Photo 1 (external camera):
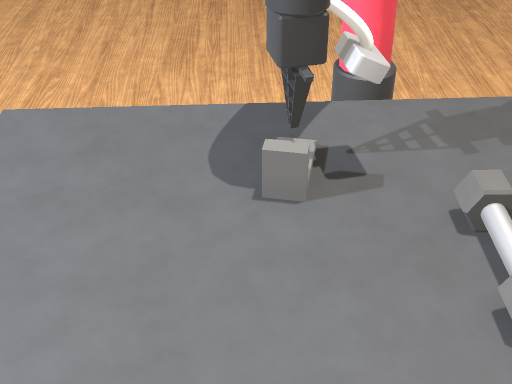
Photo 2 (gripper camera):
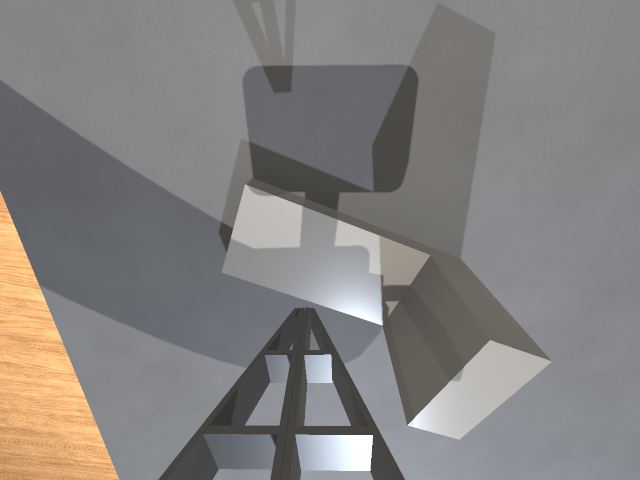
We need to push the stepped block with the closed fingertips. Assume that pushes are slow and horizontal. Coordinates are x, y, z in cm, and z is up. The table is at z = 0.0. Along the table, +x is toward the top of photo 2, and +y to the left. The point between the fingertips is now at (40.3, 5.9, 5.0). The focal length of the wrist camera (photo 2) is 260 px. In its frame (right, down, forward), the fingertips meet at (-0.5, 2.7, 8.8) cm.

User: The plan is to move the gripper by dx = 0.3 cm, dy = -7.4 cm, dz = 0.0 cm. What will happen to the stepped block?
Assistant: It slides, and turns clockwise by about 20° (seen from above).
